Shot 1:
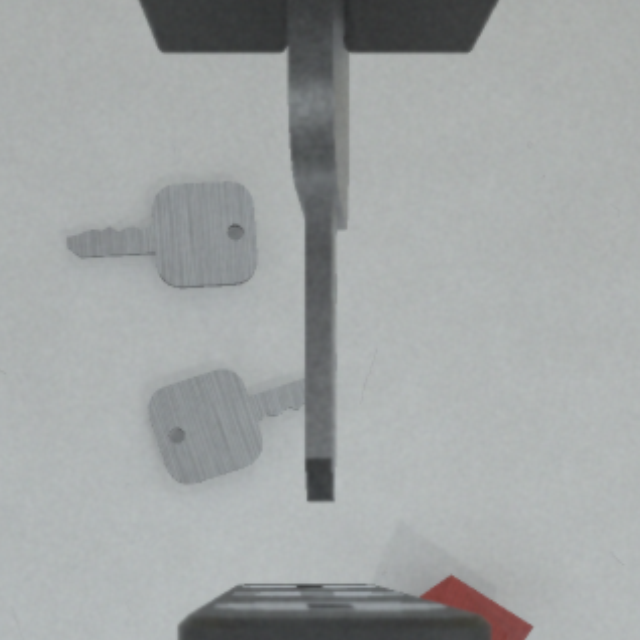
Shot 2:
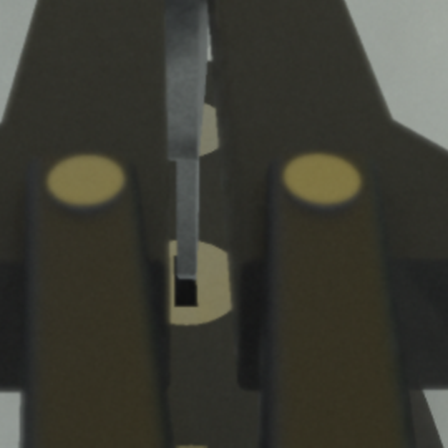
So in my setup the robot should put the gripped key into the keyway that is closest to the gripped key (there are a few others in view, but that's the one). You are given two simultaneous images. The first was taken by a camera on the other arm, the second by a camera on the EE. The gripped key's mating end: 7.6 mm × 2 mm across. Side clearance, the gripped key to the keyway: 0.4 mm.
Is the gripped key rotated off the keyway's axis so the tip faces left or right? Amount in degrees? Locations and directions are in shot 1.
0°
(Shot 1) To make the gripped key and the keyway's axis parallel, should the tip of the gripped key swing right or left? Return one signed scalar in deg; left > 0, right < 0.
0
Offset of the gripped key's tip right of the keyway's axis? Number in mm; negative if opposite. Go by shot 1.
0.3
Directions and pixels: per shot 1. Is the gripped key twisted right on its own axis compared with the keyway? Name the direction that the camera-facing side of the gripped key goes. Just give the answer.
no
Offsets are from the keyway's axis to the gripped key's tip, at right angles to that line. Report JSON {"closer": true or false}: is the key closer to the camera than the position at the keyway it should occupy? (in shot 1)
{"closer": true}
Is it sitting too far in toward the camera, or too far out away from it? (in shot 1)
Too far in toward the camera
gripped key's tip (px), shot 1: (321, 501)
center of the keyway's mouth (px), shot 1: (317, 594)
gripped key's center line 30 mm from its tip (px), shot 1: (321, 90)
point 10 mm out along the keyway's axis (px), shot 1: (317, 466)
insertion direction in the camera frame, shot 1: [0.00, 1.00, 0.05]
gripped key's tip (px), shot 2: (188, 271)
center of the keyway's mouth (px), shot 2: (185, 280)
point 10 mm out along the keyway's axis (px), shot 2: (185, 212)
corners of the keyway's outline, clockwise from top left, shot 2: (173, 255), (195, 255), (198, 307), (174, 307)
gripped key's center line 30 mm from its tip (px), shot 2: (189, 35)
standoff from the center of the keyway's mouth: 7.0 mm
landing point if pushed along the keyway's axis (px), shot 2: (187, 320)
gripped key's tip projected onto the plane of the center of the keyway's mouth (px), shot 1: (321, 596)
